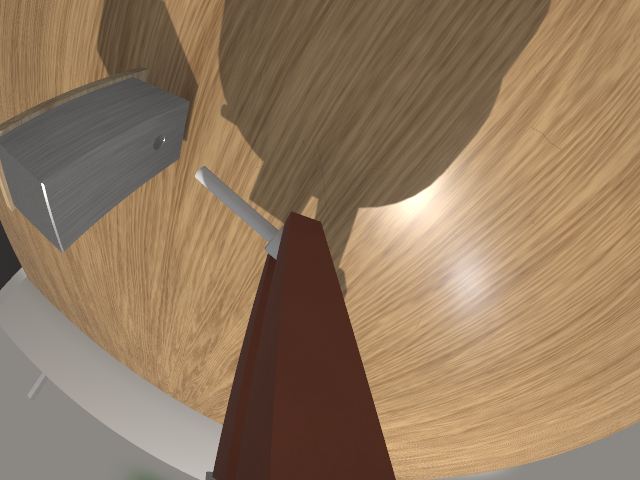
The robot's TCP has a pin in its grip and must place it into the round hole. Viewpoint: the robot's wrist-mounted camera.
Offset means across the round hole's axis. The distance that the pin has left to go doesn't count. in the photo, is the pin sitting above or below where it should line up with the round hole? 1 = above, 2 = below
2

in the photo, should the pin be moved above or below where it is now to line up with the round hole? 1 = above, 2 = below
1

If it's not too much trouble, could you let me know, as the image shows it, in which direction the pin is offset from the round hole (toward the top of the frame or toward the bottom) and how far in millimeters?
Toward the bottom of the frame, 2.3 mm

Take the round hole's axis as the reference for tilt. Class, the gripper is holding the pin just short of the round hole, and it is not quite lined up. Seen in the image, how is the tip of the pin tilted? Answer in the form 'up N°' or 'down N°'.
up 12°
